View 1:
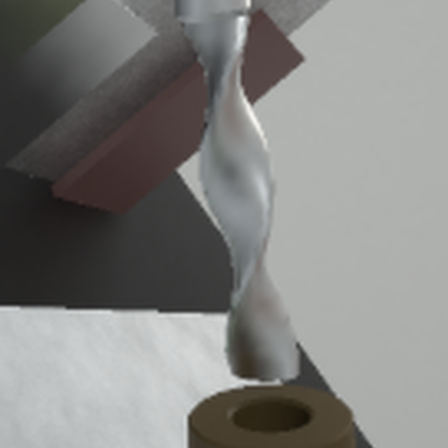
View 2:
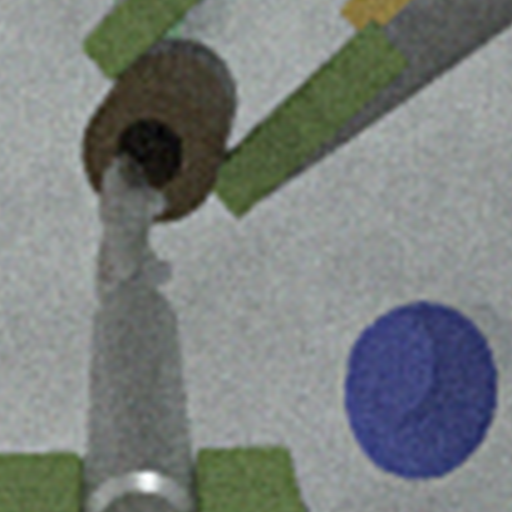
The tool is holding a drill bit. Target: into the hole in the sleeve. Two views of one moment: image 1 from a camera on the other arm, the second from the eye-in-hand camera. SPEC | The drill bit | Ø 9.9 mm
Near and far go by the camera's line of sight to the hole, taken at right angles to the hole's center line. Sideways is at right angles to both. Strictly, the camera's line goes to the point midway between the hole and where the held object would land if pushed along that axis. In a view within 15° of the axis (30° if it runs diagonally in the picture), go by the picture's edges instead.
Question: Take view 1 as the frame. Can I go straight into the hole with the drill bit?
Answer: Not yet. Tilt the drill bit's back end 7° right and 7° away from the camera, pivoting on its leading end. Move the drill bit 0.8 mm right and 3.9 mm toward the camera. Then guide it straight in.
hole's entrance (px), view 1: (270, 413)
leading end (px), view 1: (264, 373)
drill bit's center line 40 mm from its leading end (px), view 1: (224, 86)
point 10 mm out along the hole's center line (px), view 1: (269, 338)
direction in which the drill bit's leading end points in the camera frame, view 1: [0.13, 0.98, 0.11]
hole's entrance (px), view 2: (150, 155)
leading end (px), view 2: (131, 183)
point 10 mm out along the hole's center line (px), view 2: (140, 175)
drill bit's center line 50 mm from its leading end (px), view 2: (135, 328)
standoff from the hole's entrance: 4.0 mm
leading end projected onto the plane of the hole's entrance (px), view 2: (135, 175)
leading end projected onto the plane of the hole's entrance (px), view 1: (264, 402)
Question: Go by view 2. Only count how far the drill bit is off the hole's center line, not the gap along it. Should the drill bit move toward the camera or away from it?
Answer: toward
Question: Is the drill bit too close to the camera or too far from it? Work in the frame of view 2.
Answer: Too far
